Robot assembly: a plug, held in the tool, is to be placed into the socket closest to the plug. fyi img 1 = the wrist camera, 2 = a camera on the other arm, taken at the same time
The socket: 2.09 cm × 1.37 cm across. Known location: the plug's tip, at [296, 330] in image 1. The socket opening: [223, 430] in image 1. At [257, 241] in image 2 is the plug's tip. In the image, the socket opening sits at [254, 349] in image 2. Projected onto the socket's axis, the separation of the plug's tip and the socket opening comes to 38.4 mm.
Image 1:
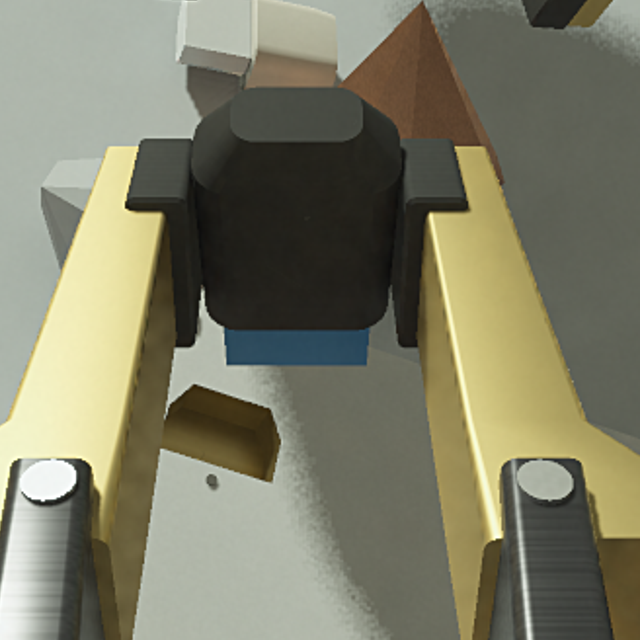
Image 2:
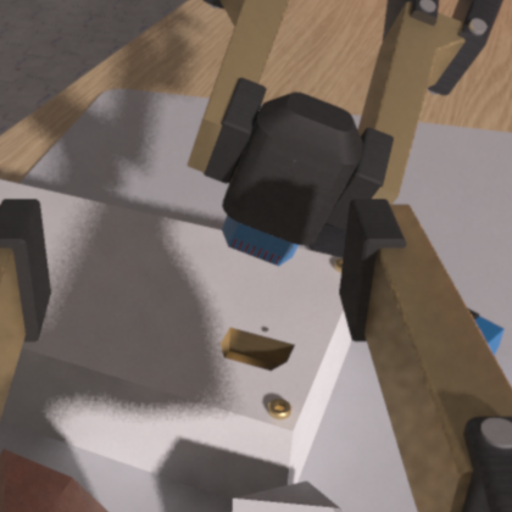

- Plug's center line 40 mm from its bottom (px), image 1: [296, 136]
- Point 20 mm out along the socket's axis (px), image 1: [255, 381]
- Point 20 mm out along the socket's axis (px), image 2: [258, 296]
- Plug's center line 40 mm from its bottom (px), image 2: [314, 124]
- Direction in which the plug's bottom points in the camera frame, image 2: [-0.27, 0.67, 0.69]
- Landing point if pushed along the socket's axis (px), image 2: [251, 348]
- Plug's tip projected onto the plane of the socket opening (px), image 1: [230, 432]
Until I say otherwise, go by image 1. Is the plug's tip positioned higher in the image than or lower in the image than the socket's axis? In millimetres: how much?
0 mm
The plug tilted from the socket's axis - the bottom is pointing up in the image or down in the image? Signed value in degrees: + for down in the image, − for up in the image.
+7
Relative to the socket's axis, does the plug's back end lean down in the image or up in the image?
Up
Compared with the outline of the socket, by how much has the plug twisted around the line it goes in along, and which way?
Anticlockwise, 10°.
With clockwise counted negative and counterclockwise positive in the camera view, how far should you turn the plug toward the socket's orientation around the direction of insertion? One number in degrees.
-10°
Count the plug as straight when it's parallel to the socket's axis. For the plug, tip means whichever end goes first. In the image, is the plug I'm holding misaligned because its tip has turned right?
Yes
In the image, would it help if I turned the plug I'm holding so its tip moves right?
No
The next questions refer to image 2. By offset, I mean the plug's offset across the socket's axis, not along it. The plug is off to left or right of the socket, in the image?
Left
